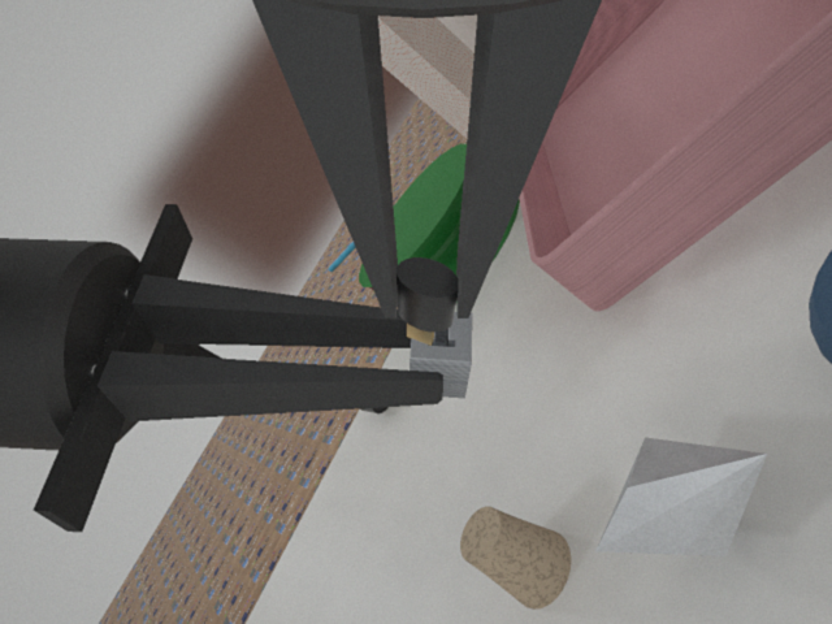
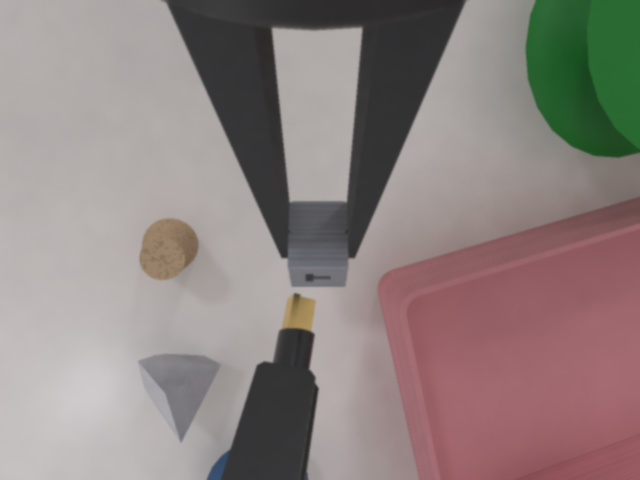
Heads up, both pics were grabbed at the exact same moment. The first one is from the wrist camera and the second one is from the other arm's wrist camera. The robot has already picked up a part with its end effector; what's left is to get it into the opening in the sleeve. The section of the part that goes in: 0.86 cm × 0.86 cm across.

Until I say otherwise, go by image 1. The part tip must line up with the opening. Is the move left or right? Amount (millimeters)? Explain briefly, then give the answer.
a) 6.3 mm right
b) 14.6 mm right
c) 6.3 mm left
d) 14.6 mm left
Tip at (423, 330), opening at (442, 334)
Gap along the axis ≈ 9.5 mm
Pushed straight in, it lands at (422, 346)
Its miss has a component of 18.2 px left
Scale that way ≈ 2.91 px/mm
Offset = 18.2 / 2.91 = 6.3 mm
Answer: a
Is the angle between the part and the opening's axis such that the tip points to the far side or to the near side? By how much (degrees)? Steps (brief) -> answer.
If it were straight, the part would be seen about 34° from end-on
It's seen about 26° from end-on
Its back end leans 34 - 26 = 8° to the near side, so its tip points to the far side
Answer: Far side, 8°
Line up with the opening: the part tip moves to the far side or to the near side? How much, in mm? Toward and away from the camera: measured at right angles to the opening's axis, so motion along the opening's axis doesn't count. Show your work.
Image 1: tip at (423, 330), opening at (442, 334)
Image 2: tip at (302, 298), opening at (318, 278)
Let g be the gap along the axis, d the offset away from image 1's camera, and s the offset to the right in image 1
s ≈ -6.3 mm
In image 1 it looks 0.6 mm out along the axis: 0.56 g + 0.83 d + 0.02 s = 0.6
In image 2 it looks 6.8 mm out along the axis: 0.94 g + 0.01 d + 0.33 s = 6.8
Solving: g = 9.5 mm, d = -5.5 mm
Answer: Far side, 5.5 mm
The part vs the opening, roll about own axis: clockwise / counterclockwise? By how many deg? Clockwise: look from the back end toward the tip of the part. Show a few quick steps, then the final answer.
Across its tip, its midline runs from (412, 326) to (435, 335)
Matched to the opening, that would run from (411, 329) to (436, 331)
So it's rolled about 19° clockwise
Answer: Clockwise, 19°
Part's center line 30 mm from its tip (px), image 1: (427, 285)
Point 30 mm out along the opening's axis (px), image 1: (448, 280)
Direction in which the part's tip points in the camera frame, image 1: [-0.02, 0.46, 0.89]
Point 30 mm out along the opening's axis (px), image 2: (318, 362)
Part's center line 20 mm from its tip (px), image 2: (292, 357)
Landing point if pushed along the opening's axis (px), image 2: (303, 272)
